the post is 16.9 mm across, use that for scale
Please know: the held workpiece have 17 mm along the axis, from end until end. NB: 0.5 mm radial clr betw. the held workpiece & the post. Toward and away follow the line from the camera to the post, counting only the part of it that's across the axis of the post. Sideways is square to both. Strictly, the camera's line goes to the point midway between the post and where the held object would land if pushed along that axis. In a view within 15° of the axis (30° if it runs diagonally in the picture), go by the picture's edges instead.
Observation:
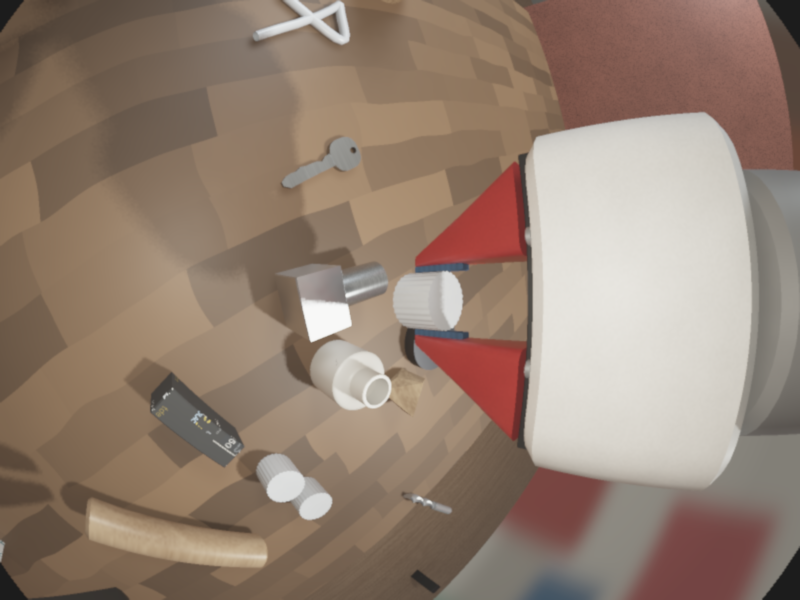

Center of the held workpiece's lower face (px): (412, 300)
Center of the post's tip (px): (377, 391)
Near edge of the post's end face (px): (364, 388)
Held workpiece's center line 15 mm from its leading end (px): (442, 301)
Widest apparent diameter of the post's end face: 36 px
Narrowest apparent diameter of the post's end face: 25 px
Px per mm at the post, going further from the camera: 1.6
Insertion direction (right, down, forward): [-0.67, -0.12, 0.74]
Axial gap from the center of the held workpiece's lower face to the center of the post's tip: 13 mm
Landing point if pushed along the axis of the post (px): (391, 296)
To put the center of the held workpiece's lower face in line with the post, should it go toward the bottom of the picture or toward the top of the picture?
Down
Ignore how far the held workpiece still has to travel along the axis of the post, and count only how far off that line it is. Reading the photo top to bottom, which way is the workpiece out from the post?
Toward the top
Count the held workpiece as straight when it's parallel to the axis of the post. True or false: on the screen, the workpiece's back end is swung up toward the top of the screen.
True
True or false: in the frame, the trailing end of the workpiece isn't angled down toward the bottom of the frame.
True
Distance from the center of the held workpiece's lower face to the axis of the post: 44 mm
